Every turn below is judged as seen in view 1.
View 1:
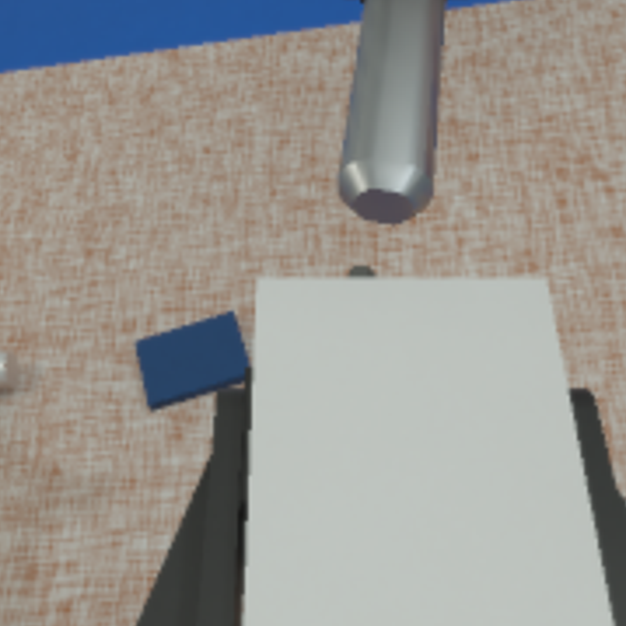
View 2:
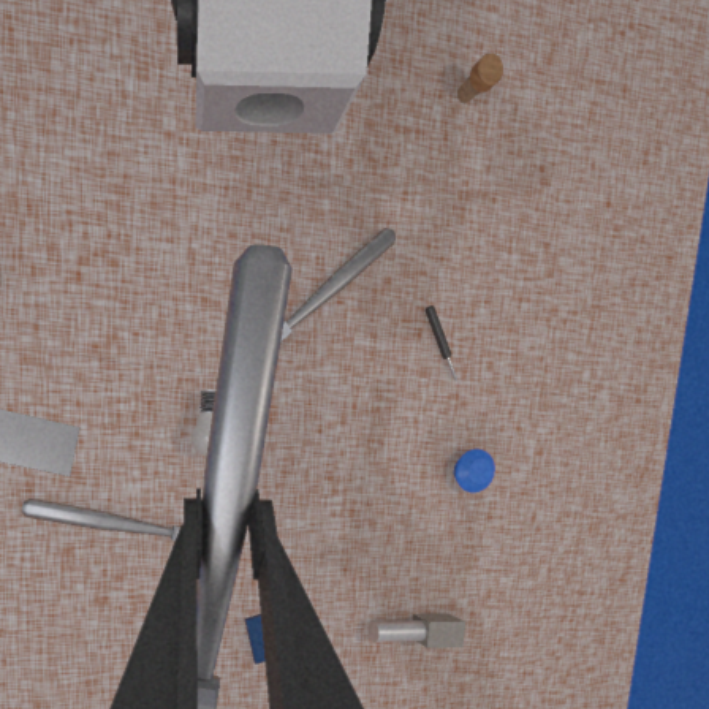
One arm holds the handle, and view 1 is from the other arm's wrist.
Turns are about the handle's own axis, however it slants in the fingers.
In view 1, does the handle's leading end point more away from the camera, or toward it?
Toward
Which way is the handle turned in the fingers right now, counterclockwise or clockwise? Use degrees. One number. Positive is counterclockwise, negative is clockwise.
-6
